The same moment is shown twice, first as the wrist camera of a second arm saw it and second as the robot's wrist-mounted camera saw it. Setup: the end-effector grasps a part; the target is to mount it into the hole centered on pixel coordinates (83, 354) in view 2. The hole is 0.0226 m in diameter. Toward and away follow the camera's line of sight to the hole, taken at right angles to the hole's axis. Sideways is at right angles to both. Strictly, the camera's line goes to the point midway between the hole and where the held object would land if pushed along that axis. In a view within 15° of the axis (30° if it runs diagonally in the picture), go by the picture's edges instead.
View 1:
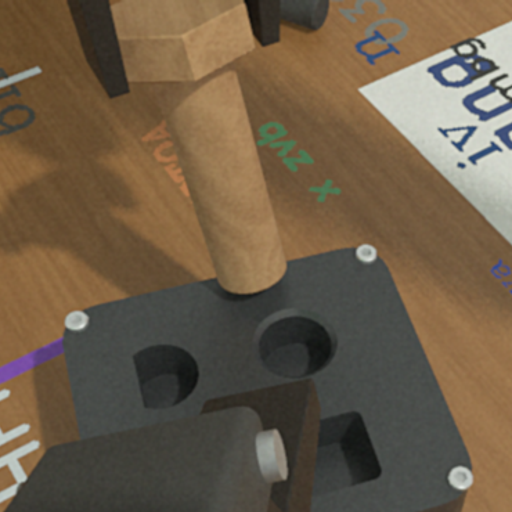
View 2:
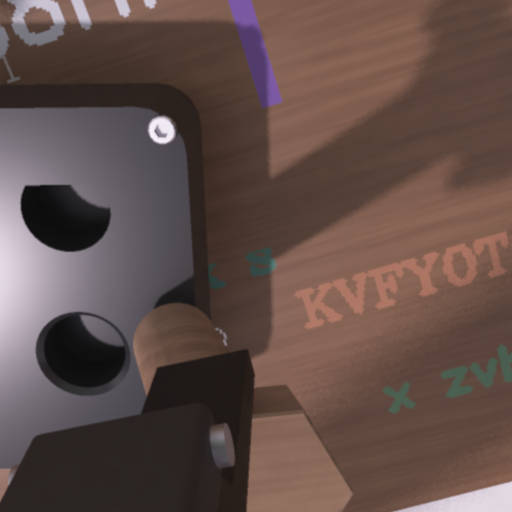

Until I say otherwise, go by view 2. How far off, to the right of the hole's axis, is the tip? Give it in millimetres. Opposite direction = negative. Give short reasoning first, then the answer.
Tip at (174, 342), hole at (83, 354)
Gap along the axis ≈ 5.8 mm
Pushed straight in, it lands at (177, 333)
Its miss has a component of 80.2 px right
Scale that way ≈ 3.69 px/mm
Offset = 80.2 / 3.69 = 21.7 mm
Answer: 21.7
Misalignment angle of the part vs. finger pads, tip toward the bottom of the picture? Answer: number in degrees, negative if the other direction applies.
2
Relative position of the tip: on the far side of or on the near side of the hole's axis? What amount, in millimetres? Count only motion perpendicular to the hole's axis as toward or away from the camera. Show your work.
View 2: tip at (174, 342), hole at (83, 354)
View 1: tip at (252, 270), hole at (295, 342)
Let g be the gap along the axis, d the offset away from view 2's camera, and s the offset to the right in view 2
s ≈ 21.7 mm
In view 2 it looks -12.8 mm out along the axis: 0.5 g + 0.86 d - 0.08 s = -12.8
In view 1 it looks 23.3 mm out along the axis: 0.57 g - 0.14 d + 0.81 s = 23.3
Solving: g = 6.0 mm, d = -16.4 mm
Answer: near side, 16.4 mm
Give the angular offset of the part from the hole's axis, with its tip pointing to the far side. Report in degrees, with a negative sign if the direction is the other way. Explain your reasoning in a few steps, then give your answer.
Tip at (174, 342)
50 mm back along its center line: (209, 421)
If it were straight, that would be at (146, 448)
The difference has a component of 40.6 px to the near side
At about 4.1 px/mm, that's 40.6 / 4.1 = 9.9 mm
Its back end leans asin(9.9 / 50) = 11° that way, so its tip points to the far side
Answer: 11
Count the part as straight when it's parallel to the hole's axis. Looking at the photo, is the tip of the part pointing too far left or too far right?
It's pointing too far left.
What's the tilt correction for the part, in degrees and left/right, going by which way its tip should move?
12° right
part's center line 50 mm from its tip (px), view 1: (210, 129)
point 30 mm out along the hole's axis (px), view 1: (291, 281)
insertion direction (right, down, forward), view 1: [-0.04, 0.54, 0.84]
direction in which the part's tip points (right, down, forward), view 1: [0.14, 0.71, 0.69]
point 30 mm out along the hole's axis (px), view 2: (55, 411)
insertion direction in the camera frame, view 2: [-0.01, -0.39, 0.92]
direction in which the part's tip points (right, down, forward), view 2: [-0.27, -0.28, 0.92]
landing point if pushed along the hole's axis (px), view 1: (253, 282)
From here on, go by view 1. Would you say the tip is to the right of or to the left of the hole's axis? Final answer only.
left
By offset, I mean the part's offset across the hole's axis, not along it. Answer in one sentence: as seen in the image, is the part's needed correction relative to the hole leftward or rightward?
Its needed correction is rightward.
